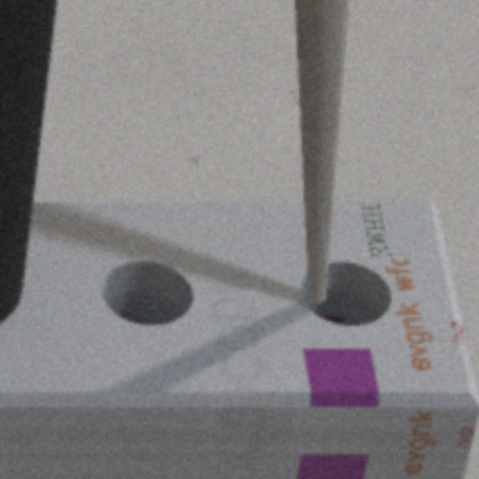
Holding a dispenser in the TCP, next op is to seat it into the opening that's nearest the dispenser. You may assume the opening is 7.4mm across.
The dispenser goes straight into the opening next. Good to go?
Not yet. Tilt the dispenser's top 8.2 degrees right and 9.7 degrees to the near side, pivoting on its leading end. Move the dispenser 2 mm right and 1 mm to the far side. Then guide it straight in.
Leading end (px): (317, 298)
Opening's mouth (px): (345, 293)
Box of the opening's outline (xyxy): [300, 262, 391, 325]
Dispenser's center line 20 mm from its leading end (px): (320, 85)
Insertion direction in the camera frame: [0.00, 0.70, 0.72]
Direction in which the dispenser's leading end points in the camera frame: [0.09, 0.82, 0.56]
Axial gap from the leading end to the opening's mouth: 0 mm
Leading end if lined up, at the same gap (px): (346, 291)
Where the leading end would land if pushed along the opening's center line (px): (316, 300)
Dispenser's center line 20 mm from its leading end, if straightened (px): (352, 115)
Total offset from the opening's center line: 3 mm
